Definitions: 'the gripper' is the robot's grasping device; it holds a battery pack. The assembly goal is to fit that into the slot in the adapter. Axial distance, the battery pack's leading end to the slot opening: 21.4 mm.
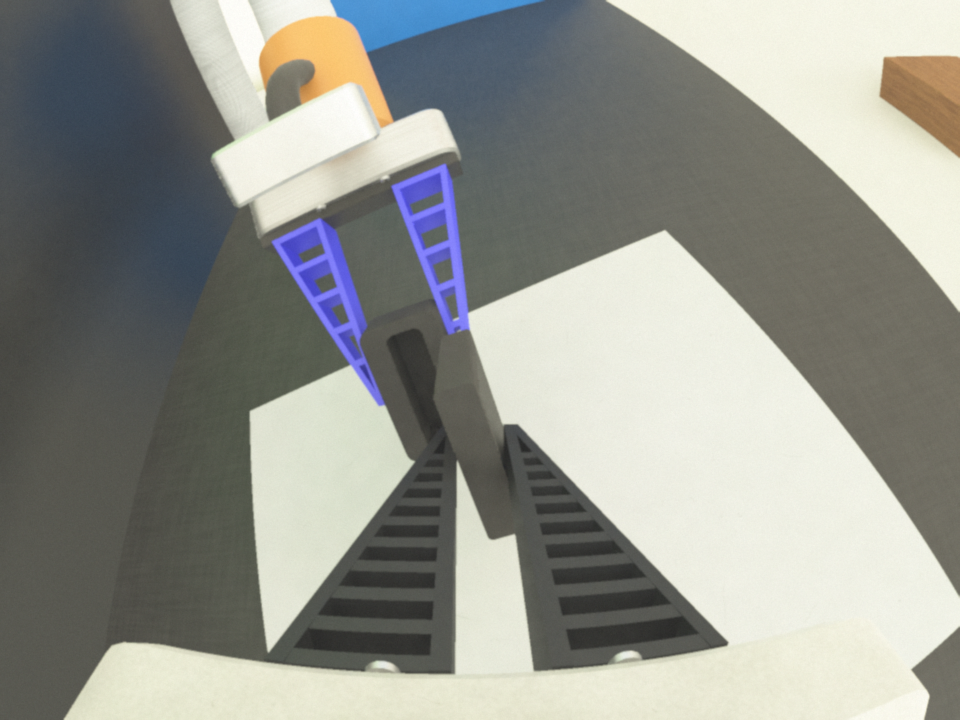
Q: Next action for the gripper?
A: Move the battery pack 21.5 mm left and 8.7 mm to the far side. Then guide it straight in.
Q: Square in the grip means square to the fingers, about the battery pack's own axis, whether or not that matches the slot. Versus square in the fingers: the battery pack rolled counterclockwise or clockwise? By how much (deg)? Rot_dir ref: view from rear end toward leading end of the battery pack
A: 18° counterclockwise
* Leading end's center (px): [476, 394]
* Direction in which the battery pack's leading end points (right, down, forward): [-0.02, -0.30, 0.95]
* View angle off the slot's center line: 22°
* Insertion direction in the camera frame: [-0.02, -0.31, 0.95]
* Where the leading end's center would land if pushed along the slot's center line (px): [474, 375]
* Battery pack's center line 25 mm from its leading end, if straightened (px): [478, 420]
